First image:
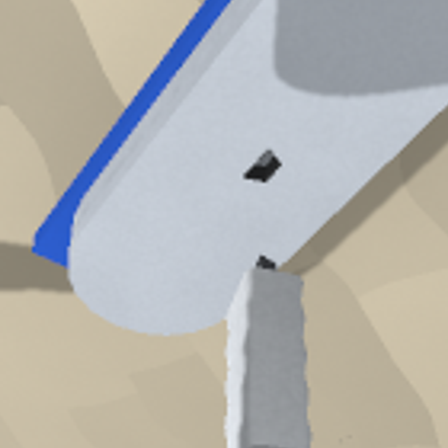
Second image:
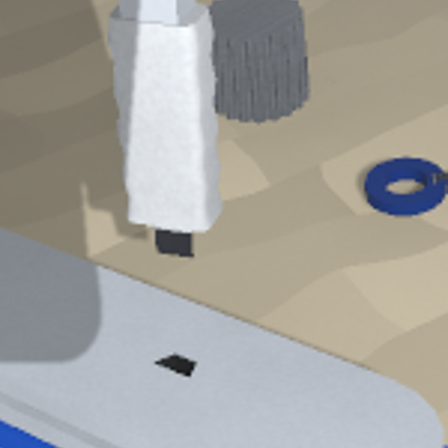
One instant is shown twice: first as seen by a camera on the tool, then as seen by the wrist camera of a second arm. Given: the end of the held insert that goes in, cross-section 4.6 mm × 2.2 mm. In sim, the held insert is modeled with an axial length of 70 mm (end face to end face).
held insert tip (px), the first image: [263, 269]
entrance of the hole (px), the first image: [264, 168]
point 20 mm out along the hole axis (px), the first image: [267, 280]
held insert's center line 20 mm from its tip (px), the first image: [266, 403]
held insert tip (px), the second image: [178, 251]
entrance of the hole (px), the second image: [178, 364]
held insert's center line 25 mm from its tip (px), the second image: [161, 46]
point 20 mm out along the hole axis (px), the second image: [165, 226]
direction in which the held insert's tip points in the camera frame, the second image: [-0.01, 0.76, 0.65]
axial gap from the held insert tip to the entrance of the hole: 0.0169 m
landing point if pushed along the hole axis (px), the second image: [188, 365]
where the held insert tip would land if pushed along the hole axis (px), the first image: [261, 176]
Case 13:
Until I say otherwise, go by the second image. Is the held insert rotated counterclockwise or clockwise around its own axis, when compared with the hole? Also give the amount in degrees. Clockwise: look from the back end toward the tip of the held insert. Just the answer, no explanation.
counterclockwise, 19°
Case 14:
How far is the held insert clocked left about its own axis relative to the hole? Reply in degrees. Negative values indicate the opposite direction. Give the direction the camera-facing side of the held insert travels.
-19
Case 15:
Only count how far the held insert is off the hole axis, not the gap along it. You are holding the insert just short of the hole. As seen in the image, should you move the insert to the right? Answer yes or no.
No
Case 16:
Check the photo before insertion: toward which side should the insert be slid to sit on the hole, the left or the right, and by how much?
The left, 1.2 mm
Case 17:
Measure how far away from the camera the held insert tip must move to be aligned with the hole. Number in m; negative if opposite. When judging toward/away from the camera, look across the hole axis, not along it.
0.0005
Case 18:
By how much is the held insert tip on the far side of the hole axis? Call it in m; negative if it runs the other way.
-0.0005
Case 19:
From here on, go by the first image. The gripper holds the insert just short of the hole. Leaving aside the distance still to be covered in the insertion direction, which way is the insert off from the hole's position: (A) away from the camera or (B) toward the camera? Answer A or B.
A
